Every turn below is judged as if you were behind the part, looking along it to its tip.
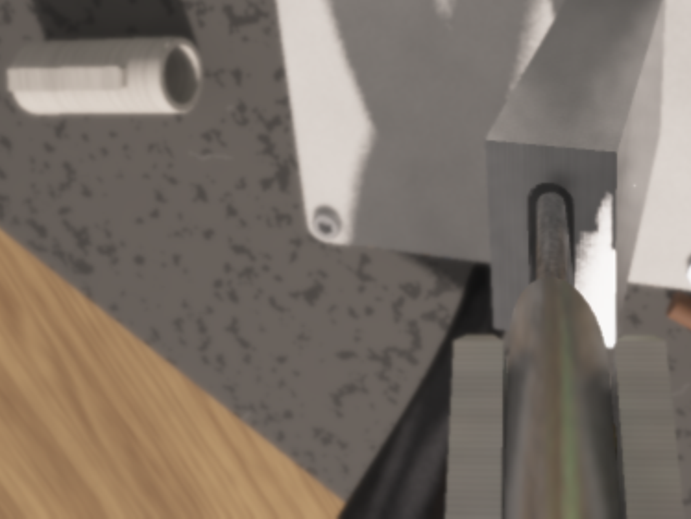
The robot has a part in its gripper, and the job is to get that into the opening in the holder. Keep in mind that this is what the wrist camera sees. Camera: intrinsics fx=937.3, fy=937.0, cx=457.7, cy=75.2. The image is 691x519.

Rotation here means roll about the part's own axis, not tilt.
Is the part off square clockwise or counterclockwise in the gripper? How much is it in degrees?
Counterclockwise, 5°
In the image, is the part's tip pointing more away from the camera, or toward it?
Away
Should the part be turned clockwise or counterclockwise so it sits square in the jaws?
Clockwise
